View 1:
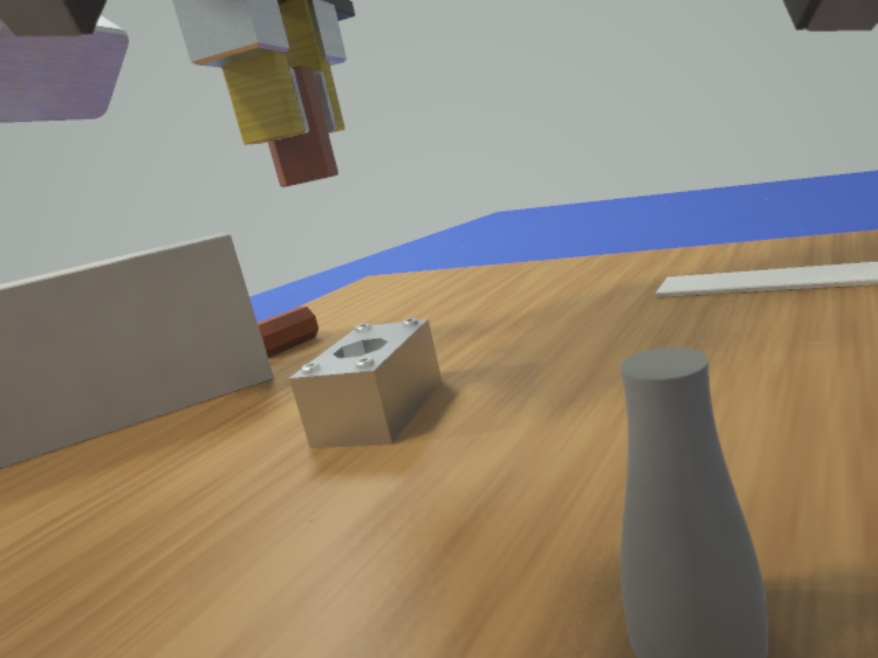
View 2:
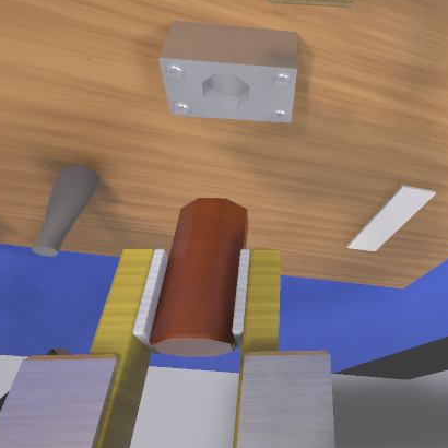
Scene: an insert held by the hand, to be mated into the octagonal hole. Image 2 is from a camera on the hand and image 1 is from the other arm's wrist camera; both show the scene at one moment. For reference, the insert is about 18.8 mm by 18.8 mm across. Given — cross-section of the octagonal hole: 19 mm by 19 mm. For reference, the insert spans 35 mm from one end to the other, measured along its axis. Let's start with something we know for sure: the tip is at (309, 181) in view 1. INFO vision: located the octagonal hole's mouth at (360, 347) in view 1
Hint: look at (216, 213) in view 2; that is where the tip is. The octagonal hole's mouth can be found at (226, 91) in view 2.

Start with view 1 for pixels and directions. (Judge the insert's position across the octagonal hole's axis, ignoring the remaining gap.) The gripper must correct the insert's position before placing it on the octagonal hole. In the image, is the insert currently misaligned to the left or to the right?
To the left
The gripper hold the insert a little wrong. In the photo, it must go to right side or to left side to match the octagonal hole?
Right side
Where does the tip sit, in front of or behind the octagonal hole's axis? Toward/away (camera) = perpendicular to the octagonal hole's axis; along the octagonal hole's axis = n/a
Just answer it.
behind
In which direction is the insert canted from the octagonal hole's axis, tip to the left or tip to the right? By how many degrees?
0°
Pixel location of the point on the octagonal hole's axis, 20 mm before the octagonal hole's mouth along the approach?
(346, 294)
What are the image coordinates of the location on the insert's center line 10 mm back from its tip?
(302, 151)
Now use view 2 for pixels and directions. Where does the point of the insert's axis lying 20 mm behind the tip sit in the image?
(204, 281)
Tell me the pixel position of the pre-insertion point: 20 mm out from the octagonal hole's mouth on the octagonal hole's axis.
(219, 127)
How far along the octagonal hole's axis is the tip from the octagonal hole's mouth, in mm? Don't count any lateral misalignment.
59.7 mm
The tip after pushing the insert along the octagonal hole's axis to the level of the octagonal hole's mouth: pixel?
(237, 82)
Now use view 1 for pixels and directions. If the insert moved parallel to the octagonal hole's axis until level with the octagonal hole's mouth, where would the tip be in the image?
(352, 344)
